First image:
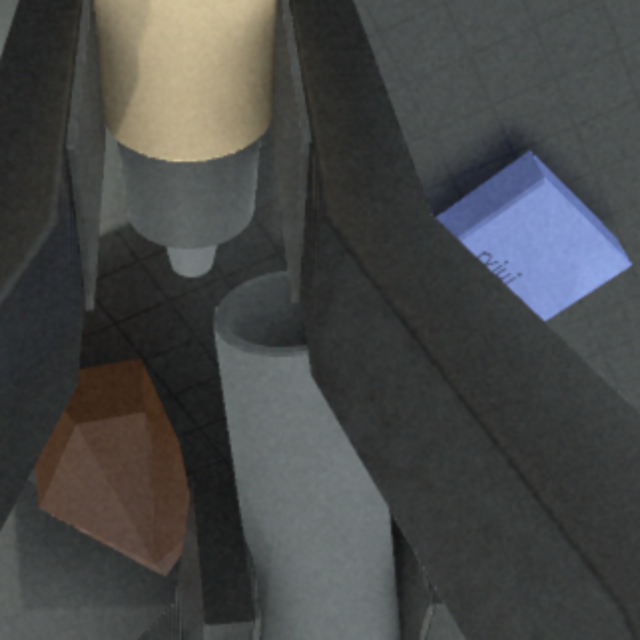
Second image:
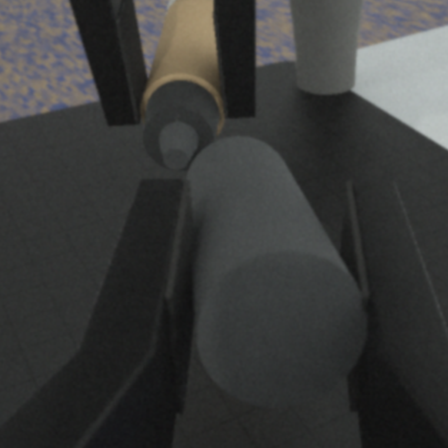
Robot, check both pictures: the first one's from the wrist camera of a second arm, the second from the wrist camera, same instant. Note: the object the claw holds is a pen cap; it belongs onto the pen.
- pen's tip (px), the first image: [192, 262]
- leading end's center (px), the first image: [290, 308]
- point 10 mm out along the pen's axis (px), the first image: [193, 330]
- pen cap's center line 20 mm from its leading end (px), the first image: [308, 455]
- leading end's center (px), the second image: [238, 187]
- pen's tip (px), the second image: [175, 159]
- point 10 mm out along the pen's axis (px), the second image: [171, 187]
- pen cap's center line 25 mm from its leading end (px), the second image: [253, 236]
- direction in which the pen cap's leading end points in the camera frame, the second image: [-0.18, -0.32, 0.93]
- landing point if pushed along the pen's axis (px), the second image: [238, 163]
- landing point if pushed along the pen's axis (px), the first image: [292, 249]
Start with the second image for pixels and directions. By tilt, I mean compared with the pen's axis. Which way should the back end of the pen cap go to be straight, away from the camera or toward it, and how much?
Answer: Away from the camera, 14 degrees.
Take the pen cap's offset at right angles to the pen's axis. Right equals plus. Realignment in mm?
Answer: -11 mm
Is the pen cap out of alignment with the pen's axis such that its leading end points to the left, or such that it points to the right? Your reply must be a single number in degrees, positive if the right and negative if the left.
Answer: -4
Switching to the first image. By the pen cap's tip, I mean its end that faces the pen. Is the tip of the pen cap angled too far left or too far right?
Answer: Too far left
